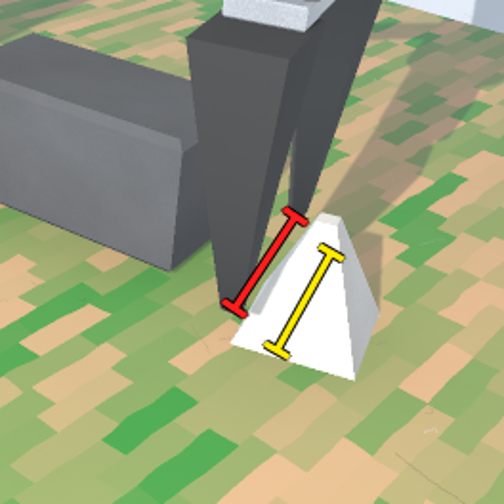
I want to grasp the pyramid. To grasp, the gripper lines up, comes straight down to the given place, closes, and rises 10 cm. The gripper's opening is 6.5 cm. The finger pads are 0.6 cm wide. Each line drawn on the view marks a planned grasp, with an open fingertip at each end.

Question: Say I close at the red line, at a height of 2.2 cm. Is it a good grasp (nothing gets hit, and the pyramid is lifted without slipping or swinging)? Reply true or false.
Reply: false
